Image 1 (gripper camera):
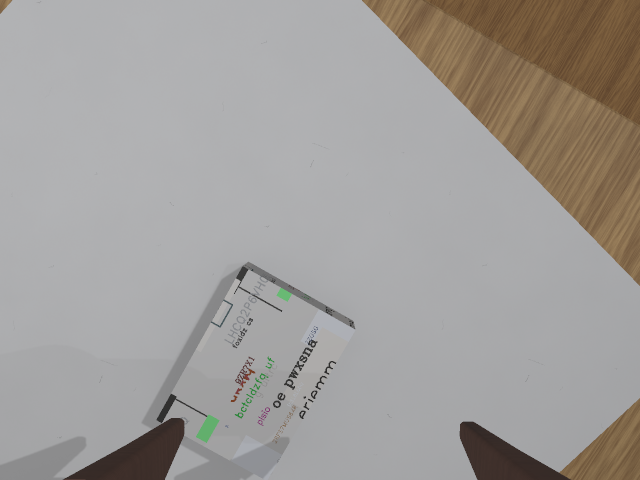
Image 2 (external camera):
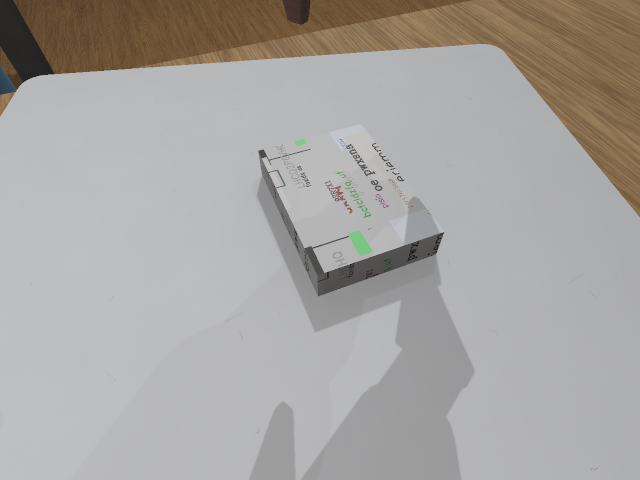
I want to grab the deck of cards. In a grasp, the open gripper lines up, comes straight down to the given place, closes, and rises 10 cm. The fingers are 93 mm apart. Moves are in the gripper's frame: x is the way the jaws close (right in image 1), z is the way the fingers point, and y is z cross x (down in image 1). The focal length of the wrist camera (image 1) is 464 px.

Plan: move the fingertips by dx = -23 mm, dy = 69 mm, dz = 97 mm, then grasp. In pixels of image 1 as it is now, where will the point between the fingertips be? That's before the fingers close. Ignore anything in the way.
(279, 464)

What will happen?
A finger catches its edge, and pushes it aside.

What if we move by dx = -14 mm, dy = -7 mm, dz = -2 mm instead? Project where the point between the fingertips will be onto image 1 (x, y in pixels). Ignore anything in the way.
(281, 411)

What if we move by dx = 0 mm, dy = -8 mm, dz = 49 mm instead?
(322, 358)

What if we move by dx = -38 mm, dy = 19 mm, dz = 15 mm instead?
(220, 458)

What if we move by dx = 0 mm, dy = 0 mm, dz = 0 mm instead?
(321, 429)
